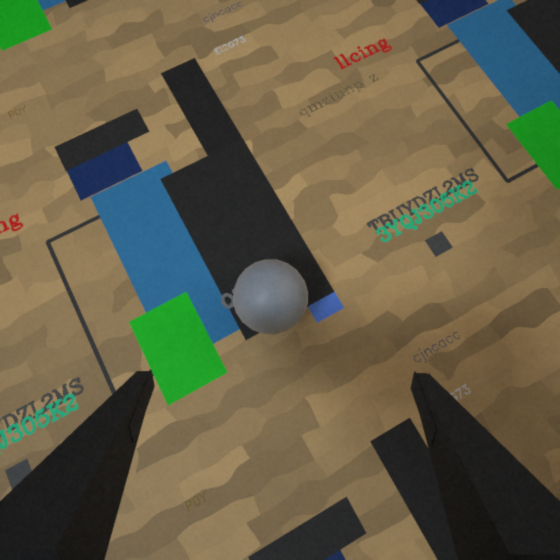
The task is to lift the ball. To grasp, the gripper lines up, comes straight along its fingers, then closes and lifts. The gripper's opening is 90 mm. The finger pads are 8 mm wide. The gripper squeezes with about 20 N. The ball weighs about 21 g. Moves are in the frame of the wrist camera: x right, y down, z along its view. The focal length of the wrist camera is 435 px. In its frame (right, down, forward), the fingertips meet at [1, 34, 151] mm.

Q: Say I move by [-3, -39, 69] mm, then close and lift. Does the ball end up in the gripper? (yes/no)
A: no
